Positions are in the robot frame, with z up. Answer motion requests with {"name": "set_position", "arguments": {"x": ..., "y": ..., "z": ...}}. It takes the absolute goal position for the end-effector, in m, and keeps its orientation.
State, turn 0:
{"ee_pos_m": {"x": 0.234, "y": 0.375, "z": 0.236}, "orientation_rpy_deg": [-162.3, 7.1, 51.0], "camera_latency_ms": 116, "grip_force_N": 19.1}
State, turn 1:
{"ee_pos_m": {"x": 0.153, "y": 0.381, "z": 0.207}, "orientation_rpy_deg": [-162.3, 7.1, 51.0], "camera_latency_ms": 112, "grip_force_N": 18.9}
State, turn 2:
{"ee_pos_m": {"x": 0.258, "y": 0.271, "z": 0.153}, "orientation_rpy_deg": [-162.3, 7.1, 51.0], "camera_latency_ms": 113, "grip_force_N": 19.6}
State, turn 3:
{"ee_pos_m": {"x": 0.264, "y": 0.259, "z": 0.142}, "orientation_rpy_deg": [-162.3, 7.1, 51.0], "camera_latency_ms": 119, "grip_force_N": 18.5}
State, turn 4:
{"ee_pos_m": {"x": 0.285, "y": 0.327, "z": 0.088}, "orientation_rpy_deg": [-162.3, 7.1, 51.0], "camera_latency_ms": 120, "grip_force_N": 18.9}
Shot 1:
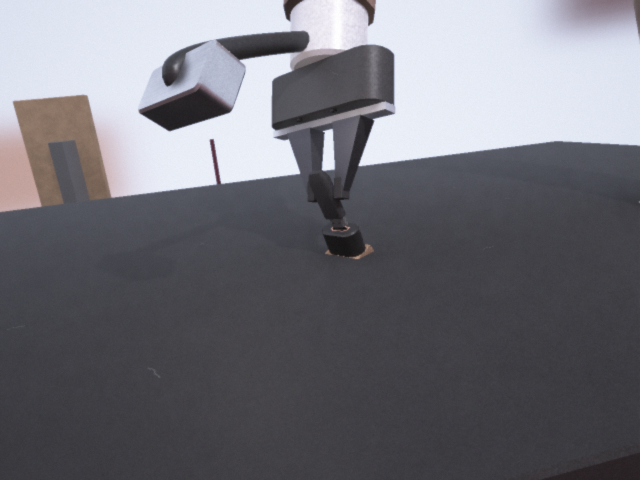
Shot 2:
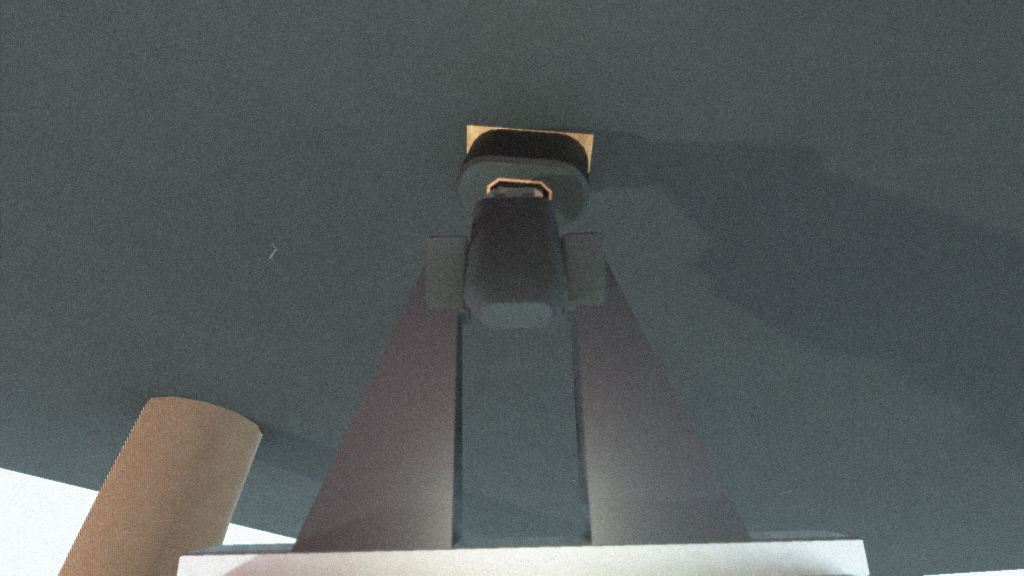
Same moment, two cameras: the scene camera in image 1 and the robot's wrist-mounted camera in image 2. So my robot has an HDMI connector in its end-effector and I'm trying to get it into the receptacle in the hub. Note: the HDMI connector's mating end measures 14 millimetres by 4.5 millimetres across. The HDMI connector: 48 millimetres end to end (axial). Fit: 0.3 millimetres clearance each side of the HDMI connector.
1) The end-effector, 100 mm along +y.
{"name": "set_position", "arguments": {"x": 0.285, "y": 0.427, "z": 0.088}}

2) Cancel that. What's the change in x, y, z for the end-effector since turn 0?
{"x": 0.051, "y": -0.048, "z": -0.148}

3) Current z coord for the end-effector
0.088
